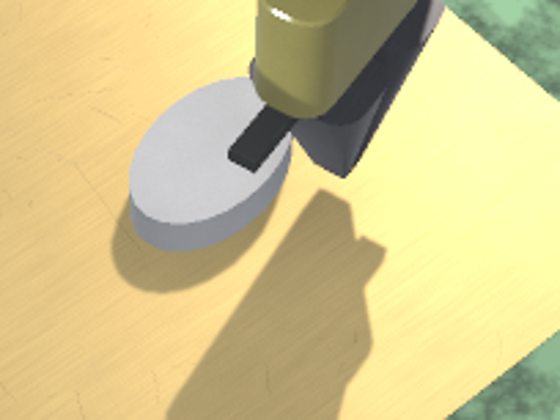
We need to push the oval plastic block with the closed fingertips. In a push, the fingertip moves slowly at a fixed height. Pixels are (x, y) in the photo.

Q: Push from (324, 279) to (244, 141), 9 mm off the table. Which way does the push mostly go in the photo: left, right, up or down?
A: up

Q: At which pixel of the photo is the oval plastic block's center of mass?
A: (212, 162)

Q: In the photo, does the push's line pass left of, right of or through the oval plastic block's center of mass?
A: Right of it

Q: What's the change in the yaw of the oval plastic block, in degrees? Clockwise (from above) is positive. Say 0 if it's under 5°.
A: -26
